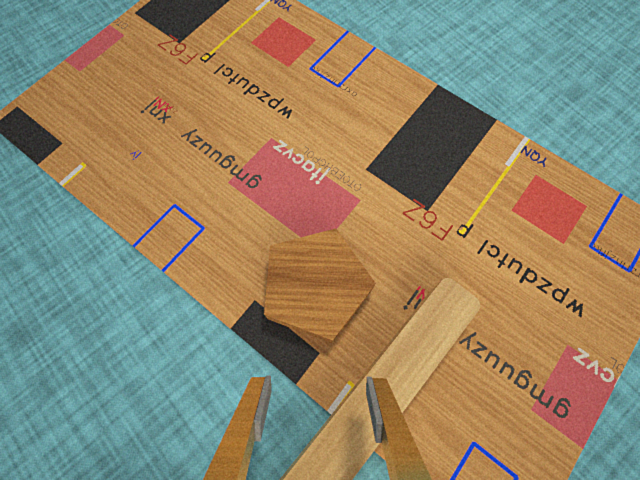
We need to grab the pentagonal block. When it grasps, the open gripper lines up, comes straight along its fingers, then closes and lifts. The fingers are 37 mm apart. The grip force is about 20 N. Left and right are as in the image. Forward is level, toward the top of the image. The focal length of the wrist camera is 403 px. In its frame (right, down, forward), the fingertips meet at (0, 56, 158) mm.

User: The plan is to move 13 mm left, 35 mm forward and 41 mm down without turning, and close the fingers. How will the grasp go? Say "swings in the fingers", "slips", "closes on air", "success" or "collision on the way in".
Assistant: collision on the way in

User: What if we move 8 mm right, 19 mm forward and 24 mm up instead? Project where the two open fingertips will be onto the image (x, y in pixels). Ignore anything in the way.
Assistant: (288, 325) and (393, 326)

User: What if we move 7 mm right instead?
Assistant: (290, 384) and (384, 384)

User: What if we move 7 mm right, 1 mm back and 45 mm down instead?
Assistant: (295, 386) and (370, 387)

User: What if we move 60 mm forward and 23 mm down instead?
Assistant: (281, 254) and (356, 255)

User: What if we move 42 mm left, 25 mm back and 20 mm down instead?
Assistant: (172, 448) and (261, 449)
